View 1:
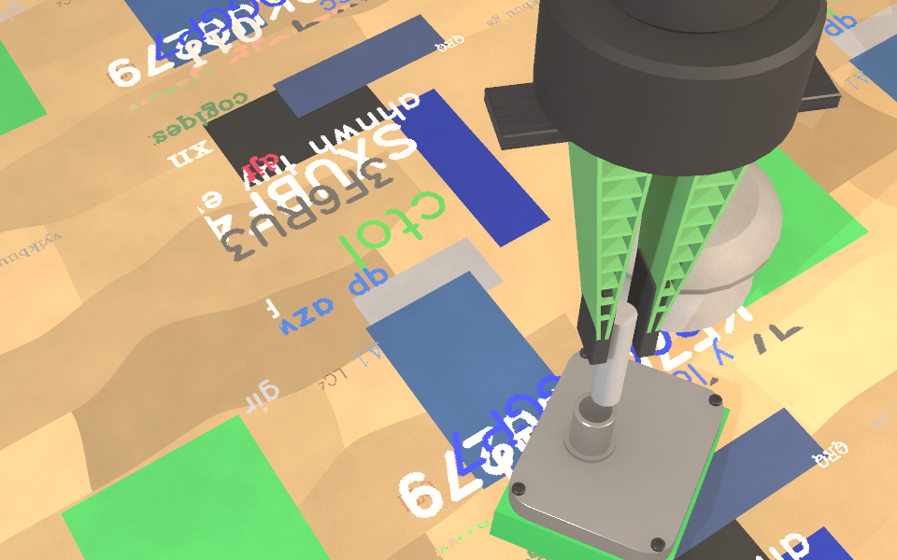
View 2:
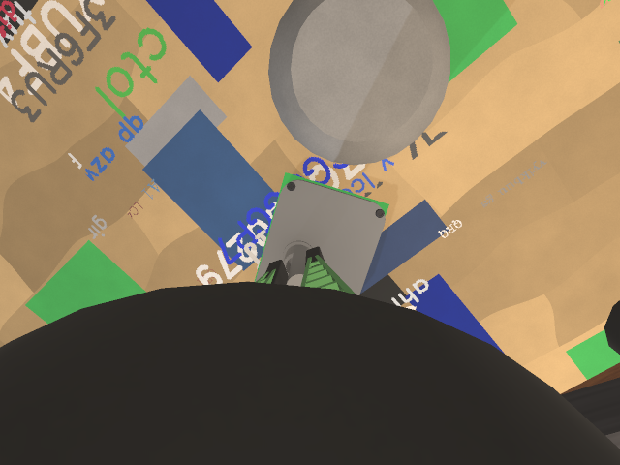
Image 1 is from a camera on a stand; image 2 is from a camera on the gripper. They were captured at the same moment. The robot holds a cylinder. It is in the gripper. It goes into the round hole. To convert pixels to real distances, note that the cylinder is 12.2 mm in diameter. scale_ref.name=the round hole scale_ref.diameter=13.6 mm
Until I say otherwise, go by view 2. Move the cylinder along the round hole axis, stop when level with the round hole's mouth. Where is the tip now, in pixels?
(303, 255)
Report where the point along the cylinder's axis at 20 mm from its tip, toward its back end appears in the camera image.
(302, 266)
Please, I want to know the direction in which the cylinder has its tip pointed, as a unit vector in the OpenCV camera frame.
[0.01, -0.19, 0.98]
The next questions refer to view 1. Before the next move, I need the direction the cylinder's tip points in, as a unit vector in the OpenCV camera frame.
[-0.02, 0.66, 0.75]
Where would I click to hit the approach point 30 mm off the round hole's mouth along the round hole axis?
(604, 363)
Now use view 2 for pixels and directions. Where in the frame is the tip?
(303, 256)
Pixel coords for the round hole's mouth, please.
(297, 267)
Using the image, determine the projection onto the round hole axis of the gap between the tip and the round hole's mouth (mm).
1.2
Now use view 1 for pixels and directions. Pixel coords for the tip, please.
(605, 394)
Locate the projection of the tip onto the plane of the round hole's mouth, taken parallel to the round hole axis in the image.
(605, 396)
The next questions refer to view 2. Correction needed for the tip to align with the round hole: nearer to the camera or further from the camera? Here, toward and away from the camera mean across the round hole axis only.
Further
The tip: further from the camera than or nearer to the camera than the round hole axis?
Nearer
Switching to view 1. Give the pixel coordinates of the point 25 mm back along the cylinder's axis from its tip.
(612, 356)
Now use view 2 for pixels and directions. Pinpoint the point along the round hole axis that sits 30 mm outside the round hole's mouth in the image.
(294, 284)
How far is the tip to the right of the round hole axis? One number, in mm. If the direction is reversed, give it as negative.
2.6
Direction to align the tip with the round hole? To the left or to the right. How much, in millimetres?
2.6 mm left
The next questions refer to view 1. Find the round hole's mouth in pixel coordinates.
(595, 409)
